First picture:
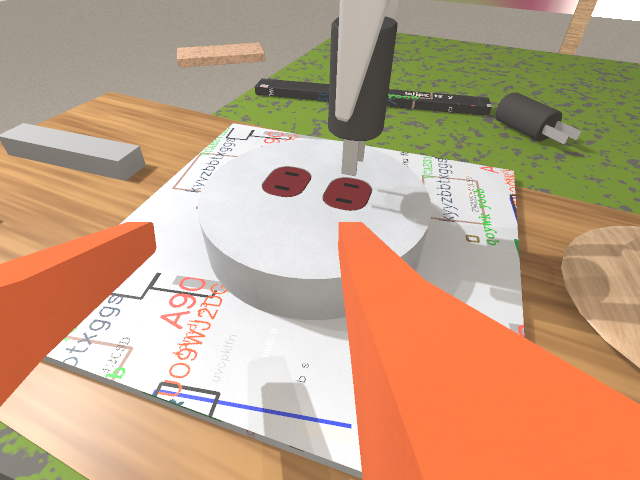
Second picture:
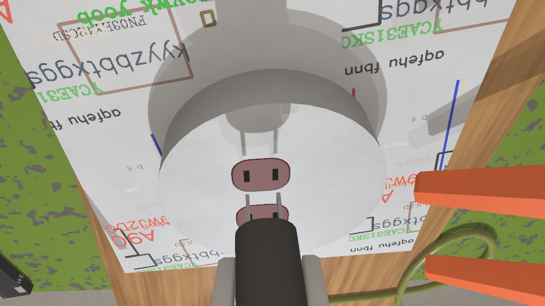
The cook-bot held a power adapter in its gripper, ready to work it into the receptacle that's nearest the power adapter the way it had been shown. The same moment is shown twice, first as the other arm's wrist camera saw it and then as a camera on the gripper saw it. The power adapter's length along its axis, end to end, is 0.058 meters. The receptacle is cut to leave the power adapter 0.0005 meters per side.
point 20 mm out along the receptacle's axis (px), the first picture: (350,154)
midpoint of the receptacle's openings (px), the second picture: (261,175)

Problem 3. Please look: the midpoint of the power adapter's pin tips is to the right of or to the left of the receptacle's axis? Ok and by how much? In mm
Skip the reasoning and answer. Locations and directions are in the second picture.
0.0 mm

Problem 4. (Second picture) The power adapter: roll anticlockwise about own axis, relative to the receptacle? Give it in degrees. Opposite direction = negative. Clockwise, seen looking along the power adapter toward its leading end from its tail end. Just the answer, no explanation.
0.0
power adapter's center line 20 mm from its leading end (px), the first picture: (356,124)
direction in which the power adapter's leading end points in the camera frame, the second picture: [-0.08, -0.68, 0.73]
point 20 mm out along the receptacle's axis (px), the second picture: (264,211)
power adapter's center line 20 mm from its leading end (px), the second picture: (266,238)
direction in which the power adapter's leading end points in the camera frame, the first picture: [-0.02, 0.74, 0.67]
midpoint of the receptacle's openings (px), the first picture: (347,192)
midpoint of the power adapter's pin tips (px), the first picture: (352,167)
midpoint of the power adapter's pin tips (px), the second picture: (263,197)
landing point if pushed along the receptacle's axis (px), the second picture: (260,173)
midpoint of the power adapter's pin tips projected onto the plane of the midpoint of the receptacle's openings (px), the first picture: (350,193)

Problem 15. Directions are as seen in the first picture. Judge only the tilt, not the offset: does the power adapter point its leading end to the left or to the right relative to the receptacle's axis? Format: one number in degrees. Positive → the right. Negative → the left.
-0.5

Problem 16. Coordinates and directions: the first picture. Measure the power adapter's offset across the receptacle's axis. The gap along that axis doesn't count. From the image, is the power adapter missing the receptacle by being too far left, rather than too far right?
No
